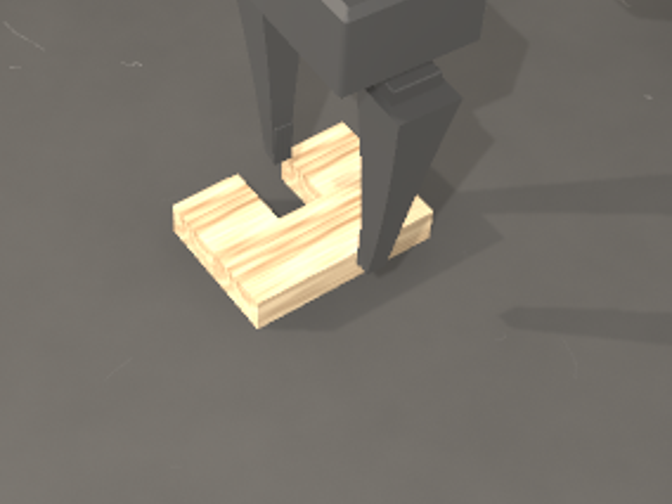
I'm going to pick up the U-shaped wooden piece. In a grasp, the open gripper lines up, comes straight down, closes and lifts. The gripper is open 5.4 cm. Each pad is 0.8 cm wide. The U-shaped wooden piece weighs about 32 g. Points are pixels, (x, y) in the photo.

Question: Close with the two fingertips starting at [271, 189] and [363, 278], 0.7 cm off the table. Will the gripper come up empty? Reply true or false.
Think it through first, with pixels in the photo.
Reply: Way in: clear.
The fingers overlap it by 0.8 cm from their tips.
Width at the pads: 2.8 cm
Once gripped, the pads press on it head-on.
Weight: about 32 g
Center of mass: [305, 225], 1.3 cm horizontally from the middle of where it's gripped
The pads can hold that.
Answer: false
